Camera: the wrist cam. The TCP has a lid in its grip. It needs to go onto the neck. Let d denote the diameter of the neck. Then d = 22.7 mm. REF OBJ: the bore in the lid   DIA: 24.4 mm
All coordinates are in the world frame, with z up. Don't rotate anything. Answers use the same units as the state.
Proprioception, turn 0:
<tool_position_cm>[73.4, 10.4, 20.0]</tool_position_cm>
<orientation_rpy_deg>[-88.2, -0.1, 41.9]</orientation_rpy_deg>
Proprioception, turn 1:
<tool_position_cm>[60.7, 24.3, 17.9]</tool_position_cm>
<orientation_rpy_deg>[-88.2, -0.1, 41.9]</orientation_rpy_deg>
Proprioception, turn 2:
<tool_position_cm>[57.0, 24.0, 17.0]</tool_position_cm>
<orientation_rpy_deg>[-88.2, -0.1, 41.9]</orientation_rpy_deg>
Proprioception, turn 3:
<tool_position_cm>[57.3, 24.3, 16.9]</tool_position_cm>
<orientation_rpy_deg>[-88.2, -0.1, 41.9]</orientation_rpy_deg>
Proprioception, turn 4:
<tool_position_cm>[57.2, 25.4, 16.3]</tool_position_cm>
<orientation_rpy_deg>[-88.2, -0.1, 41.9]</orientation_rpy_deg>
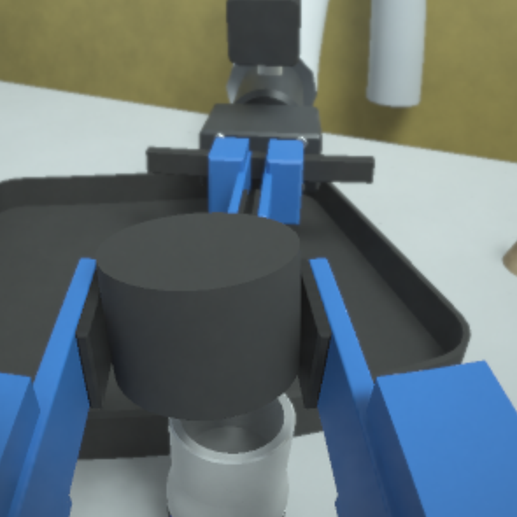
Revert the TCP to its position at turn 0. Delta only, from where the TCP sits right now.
[16.2, -15.0, 3.7]
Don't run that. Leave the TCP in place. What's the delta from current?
[0.0, 0.0, 0.0]
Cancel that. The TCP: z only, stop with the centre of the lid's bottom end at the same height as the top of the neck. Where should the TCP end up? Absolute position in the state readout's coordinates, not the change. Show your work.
Now at [57.2, 25.4, 16.3]
Move by [0.0, 0.0, -1.6]
x: 57.2 + 0.0 = 57.2
y: 25.4 + 0.0 = 25.4
z: 16.3 - 1.6 = 14.7
Answer: [57.2, 25.4, 14.7]
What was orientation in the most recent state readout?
[-88.2, -0.1, 41.9]
